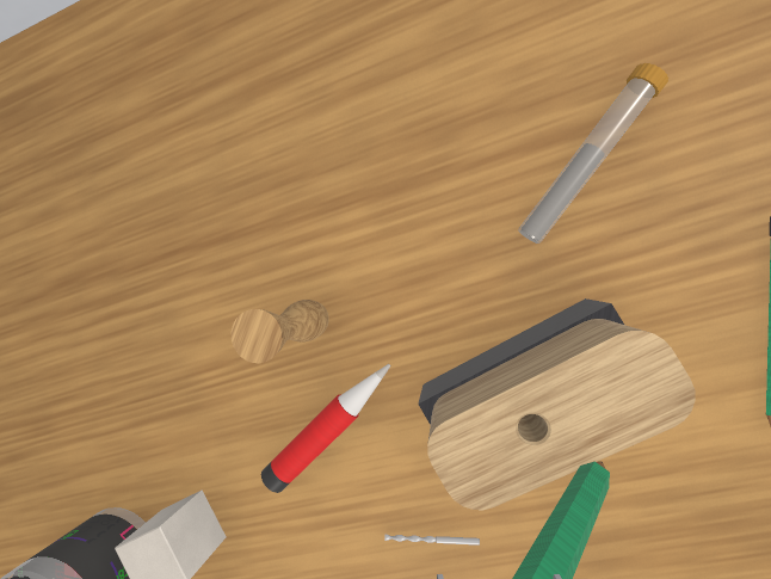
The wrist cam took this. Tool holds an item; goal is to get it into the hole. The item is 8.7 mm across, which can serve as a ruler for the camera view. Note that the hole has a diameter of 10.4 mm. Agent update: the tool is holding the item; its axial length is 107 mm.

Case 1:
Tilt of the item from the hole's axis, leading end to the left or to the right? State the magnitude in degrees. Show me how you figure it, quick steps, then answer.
Leading end at (601,462)
50 mm back along its center line: (563,538)
If it were straight, that would be at (682,565)
The difference has a component of 111.3 px to the left
At about 5.33 px/mm, that's 111.3 / 5.33 = 20.9 mm
Its back end leans asin(20.9 / 50) = 25° that way, so its leading end points to the right
So: 25° right
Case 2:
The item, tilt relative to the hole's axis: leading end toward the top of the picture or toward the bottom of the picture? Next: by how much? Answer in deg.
0°
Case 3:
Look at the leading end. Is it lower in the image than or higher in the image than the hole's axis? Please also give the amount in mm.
1.1 mm lower
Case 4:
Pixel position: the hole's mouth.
(533,428)
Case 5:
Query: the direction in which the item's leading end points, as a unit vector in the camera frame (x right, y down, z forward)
[0.60, -0.05, 0.80]
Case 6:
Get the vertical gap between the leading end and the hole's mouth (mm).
24.7
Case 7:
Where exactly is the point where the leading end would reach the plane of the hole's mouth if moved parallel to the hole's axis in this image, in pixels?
(579,434)
